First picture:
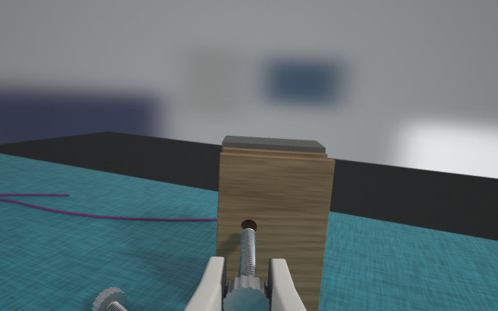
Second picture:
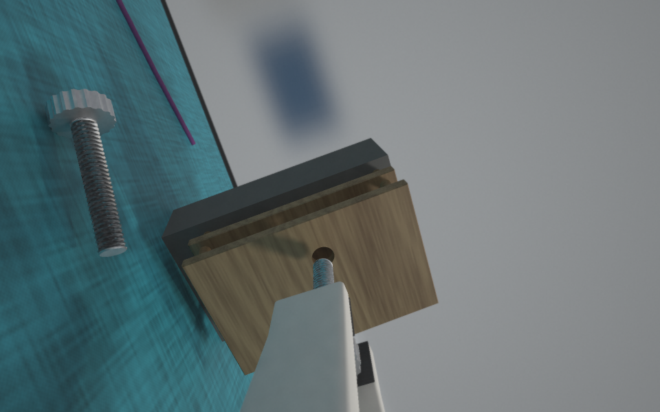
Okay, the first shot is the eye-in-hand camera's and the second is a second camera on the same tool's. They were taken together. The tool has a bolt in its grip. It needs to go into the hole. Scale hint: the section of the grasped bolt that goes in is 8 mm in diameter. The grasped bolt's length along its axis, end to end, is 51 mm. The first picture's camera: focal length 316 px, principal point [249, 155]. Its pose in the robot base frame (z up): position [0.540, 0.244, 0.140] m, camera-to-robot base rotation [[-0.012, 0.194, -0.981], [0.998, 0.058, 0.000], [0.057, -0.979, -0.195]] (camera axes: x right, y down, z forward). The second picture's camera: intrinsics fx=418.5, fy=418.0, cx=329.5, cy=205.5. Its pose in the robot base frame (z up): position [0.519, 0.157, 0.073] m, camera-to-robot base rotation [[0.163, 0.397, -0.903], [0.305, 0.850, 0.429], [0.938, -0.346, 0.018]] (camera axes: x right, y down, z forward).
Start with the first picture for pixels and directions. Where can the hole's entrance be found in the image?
[248, 227]
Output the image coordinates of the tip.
[248, 234]
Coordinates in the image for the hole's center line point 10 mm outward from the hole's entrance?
[248, 235]
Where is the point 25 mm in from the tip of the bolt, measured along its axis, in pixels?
[247, 263]
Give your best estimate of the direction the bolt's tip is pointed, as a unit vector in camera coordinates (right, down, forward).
[0.02, -0.32, 0.95]
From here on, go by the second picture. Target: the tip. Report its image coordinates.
[322, 266]
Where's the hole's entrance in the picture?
[323, 256]
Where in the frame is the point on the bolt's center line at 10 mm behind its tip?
[323, 281]
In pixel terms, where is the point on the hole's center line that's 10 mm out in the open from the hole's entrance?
[327, 270]
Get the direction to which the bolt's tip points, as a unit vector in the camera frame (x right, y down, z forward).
[-0.04, -0.44, 0.90]
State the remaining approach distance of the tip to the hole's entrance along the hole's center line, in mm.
6.3 mm
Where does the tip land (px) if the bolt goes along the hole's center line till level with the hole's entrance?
[320, 257]
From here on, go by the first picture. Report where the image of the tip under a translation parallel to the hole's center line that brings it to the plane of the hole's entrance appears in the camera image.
[248, 229]
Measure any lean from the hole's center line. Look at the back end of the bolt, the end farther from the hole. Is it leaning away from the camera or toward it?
Away
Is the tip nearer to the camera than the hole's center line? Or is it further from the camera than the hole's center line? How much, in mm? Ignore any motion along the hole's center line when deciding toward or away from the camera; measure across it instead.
1.1 mm further
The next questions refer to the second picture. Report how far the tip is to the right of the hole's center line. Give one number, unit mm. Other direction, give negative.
-1.1
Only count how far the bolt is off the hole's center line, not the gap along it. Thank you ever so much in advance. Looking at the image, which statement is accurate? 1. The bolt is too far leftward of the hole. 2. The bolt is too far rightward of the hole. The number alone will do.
1
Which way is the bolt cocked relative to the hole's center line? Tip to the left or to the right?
right
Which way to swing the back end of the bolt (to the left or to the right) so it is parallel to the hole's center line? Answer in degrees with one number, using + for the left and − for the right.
-7
